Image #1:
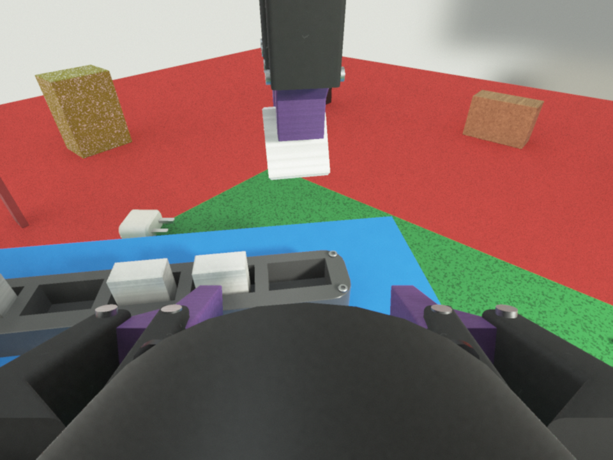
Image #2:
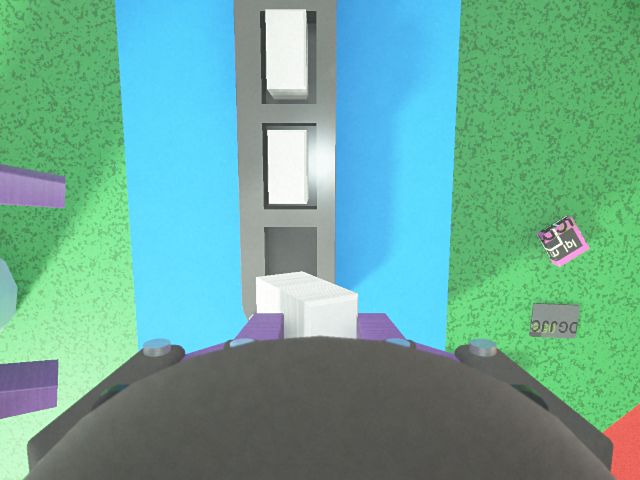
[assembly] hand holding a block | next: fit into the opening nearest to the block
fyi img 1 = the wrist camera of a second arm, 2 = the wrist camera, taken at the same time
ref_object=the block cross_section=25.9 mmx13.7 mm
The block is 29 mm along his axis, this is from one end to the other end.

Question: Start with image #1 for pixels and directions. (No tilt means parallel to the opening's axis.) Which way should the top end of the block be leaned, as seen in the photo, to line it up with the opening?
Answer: Right

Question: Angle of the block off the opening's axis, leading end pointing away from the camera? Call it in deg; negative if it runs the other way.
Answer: -29

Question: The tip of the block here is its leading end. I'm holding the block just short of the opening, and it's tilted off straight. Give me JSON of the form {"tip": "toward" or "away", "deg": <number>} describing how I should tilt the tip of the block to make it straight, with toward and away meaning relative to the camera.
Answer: {"tip": "away", "deg": 29}

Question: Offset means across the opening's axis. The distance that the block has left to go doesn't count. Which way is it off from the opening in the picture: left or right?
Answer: Right
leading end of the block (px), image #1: (298, 177)
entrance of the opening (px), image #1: (298, 273)
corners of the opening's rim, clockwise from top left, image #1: (267, 263), (325, 258), (331, 284), (268, 290)
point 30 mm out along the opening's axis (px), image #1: (297, 229)
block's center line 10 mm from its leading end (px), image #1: (296, 154)
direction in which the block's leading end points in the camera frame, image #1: [0.09, 0.99, 0.15]
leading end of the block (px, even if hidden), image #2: (279, 319)
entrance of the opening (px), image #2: (290, 267)
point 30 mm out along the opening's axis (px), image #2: (285, 287)
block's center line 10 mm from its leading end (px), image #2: (295, 329)
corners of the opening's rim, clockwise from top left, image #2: (264, 227), (316, 227), (316, 307), (265, 307)
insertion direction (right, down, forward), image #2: [0.00, -0.16, 0.99]
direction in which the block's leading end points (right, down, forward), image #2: [-0.49, -0.13, 0.86]
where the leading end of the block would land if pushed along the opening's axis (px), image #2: (291, 271)
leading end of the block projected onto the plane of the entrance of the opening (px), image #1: (300, 272)
